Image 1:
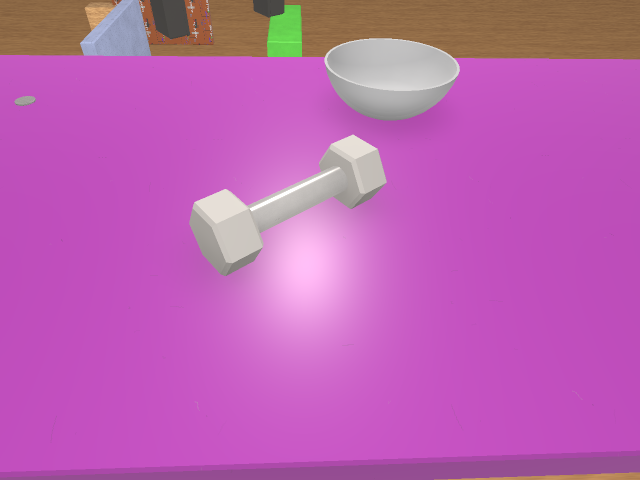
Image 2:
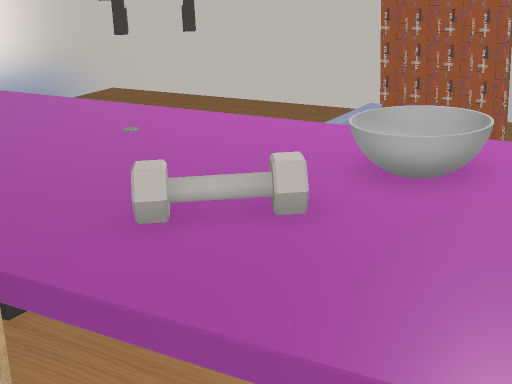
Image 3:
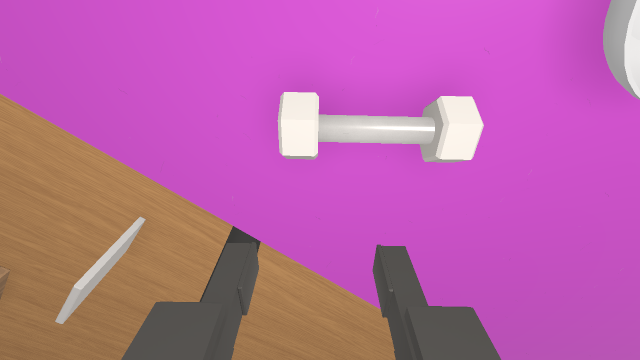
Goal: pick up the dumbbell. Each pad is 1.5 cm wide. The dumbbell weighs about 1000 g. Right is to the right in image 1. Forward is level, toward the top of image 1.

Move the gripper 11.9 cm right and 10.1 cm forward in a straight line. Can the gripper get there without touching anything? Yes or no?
Yes
